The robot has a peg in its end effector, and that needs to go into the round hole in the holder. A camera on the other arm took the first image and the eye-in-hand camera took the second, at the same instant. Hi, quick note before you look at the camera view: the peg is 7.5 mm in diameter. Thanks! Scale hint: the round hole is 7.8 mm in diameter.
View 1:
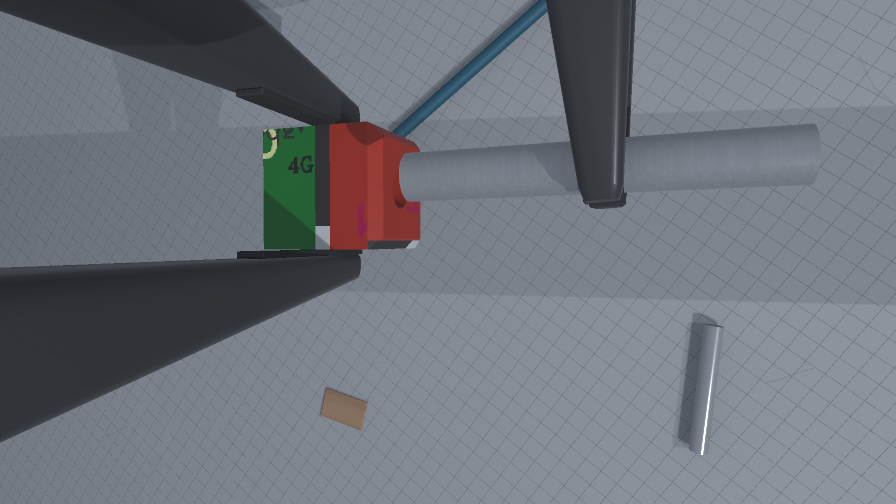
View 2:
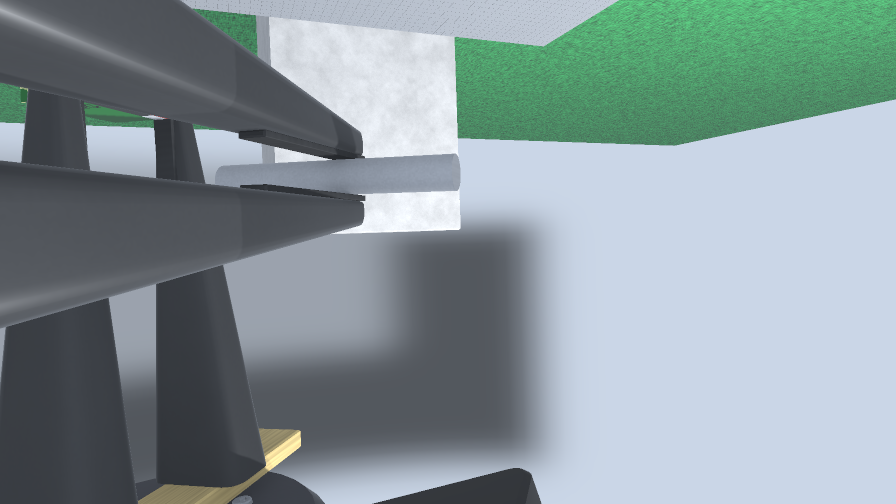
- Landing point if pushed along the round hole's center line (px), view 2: x=172, y=184
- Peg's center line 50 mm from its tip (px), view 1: x=777, y=156
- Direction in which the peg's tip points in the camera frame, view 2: [-0.97, 0.01, 0.25]
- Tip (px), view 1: x=408, y=177
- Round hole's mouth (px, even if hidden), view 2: x=164, y=59
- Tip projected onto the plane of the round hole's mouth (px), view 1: x=328, y=181
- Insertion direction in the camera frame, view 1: [-0.95, 0.00, 0.33]
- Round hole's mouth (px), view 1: x=400, y=189
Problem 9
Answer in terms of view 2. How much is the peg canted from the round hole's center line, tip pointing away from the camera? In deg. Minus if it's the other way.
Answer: 0.7
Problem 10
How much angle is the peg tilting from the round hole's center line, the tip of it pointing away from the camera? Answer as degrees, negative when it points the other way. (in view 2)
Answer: 0.7
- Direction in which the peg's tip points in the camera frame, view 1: [-0.95, 0.01, 0.33]
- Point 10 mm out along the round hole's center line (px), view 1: x=444, y=188
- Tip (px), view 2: x=225, y=182
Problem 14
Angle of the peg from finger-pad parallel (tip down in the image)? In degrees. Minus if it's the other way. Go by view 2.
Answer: 0.2
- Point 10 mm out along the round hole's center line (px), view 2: x=202, y=55
